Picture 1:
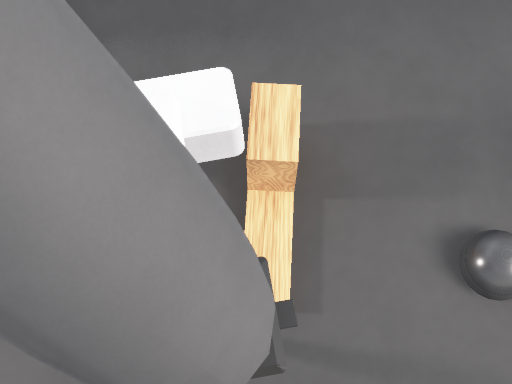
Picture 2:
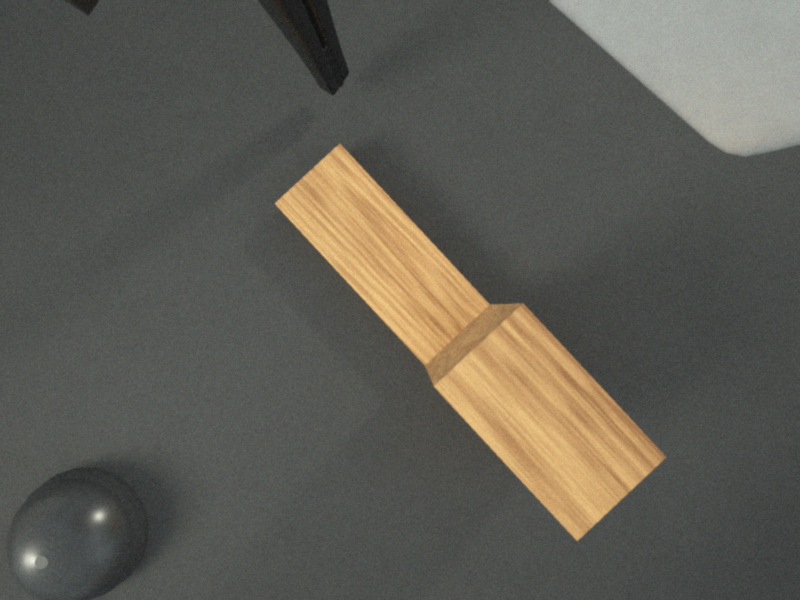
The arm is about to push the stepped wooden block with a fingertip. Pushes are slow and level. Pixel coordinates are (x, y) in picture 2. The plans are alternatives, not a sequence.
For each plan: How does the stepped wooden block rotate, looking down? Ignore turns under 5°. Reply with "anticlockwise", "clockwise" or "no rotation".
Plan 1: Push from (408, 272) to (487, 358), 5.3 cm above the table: no rotation
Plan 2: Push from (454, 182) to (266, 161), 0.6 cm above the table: anticlockwise
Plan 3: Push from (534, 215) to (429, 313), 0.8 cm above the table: anticlockwise
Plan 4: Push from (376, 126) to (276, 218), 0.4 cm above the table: anticlockwise
